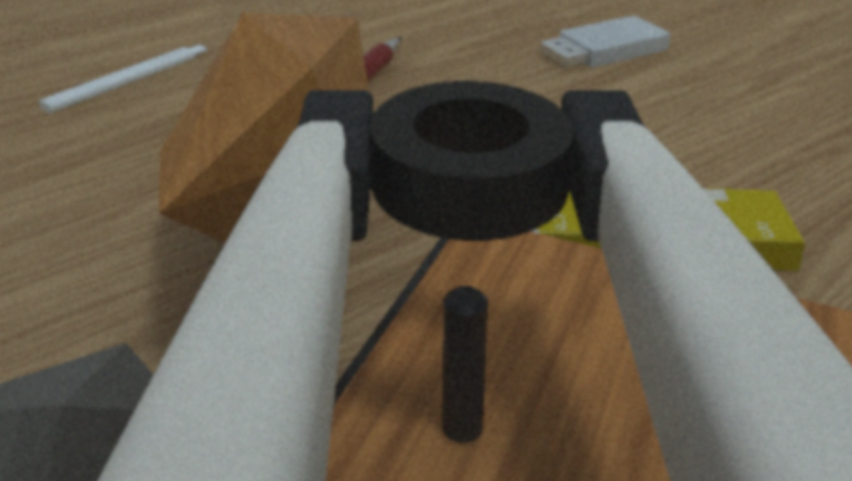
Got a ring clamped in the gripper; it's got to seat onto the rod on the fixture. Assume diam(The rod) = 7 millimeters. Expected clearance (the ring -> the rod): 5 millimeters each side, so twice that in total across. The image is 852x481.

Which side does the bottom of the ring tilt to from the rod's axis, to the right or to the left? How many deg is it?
0°
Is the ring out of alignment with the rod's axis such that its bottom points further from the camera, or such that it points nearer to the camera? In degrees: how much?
0°
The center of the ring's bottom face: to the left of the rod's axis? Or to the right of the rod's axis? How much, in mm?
0.0 mm
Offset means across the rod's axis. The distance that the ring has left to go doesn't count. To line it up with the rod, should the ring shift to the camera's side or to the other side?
the camera's side
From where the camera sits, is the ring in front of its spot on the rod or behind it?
behind
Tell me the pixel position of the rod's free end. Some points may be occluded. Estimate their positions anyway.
(466, 296)
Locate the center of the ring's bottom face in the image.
(469, 184)
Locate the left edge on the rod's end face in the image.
(449, 295)
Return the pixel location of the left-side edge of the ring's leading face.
(371, 180)
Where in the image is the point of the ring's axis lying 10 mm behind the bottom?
(471, 125)
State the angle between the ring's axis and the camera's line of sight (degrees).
58
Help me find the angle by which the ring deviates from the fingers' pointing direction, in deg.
90
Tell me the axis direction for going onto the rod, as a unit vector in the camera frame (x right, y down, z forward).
[0.00, 0.92, 0.39]
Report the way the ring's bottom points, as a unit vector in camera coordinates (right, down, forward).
[0.00, 0.92, 0.39]
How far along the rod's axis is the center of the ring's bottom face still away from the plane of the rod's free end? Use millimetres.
17.3 mm
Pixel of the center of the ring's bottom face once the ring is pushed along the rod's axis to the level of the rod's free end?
(466, 277)
